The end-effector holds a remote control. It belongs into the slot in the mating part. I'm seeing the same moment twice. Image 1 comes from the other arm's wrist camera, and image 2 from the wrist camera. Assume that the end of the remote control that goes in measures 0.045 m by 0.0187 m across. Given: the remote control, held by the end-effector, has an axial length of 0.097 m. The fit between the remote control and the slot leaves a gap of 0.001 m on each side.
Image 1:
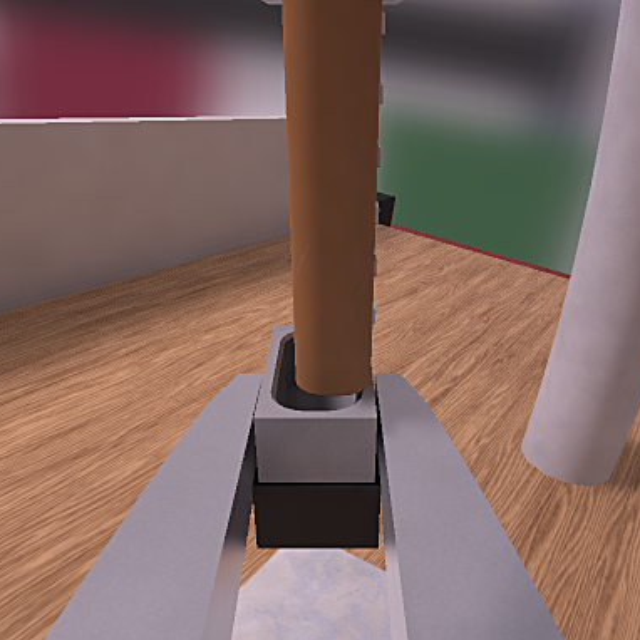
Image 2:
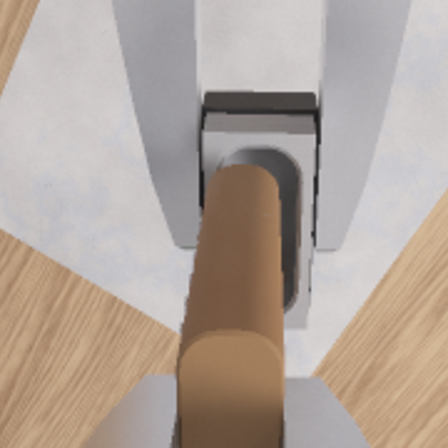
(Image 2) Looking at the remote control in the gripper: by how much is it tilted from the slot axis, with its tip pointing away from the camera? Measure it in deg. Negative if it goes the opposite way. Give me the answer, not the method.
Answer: 0
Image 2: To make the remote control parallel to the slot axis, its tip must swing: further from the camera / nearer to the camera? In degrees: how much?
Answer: 0°
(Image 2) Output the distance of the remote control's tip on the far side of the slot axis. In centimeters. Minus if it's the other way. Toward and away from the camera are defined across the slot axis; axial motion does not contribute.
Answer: 0.3
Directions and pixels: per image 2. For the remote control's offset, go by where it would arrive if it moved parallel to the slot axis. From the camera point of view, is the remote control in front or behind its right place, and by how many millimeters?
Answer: Behind, 3 mm
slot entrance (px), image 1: [318, 364]
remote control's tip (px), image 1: [333, 356]
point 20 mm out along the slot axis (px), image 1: [317, 293]
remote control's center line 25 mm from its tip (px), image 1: [333, 266]
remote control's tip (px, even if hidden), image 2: [242, 247]
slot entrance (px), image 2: [258, 237]
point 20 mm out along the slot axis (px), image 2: [257, 266]
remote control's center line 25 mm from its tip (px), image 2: [240, 285]
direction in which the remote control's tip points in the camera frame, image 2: [-0.01, -0.52, 0.85]
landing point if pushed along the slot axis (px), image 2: [242, 245]
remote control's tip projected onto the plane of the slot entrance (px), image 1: [333, 360]
